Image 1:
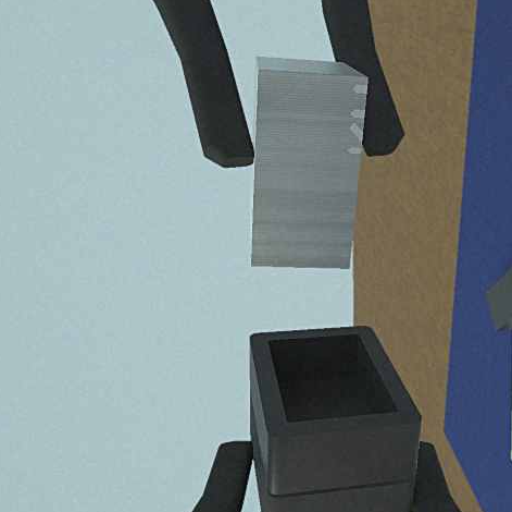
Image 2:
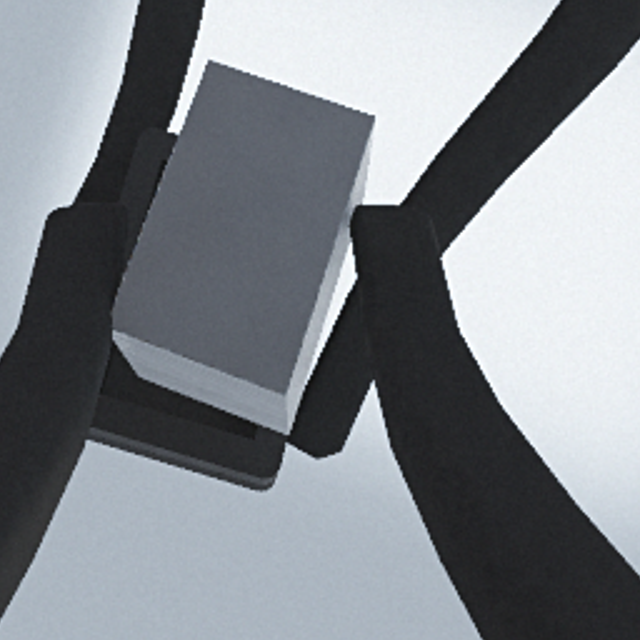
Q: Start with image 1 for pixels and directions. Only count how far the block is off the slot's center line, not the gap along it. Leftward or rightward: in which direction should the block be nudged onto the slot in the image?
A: Rightward
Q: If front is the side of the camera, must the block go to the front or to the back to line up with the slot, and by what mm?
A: To the front, 0.8 mm.
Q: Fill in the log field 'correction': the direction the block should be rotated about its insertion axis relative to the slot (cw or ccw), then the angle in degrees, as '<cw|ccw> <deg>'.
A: ccw 5
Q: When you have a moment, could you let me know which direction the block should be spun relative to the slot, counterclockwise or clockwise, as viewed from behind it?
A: Counterclockwise
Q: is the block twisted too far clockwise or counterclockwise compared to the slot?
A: clockwise
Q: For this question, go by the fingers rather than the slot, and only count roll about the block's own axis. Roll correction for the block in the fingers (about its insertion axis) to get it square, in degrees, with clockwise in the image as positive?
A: -20°
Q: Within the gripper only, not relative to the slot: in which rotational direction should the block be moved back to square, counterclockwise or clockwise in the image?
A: Counterclockwise
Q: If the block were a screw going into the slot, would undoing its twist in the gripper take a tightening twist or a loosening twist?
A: It would take a loosening twist of 20 degrees.
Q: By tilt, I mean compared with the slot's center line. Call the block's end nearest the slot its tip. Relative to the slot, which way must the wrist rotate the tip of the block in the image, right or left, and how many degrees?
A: Right, 2 degrees
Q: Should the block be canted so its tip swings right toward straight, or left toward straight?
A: Right
